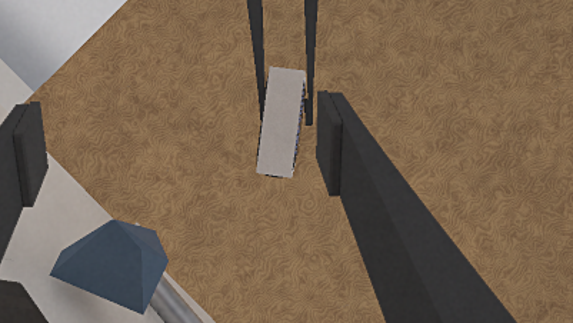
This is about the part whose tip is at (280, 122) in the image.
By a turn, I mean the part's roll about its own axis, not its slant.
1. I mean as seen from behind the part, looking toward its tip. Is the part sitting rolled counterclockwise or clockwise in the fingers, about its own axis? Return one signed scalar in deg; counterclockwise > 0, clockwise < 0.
9.2
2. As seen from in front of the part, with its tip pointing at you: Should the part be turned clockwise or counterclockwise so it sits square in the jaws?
counterclockwise
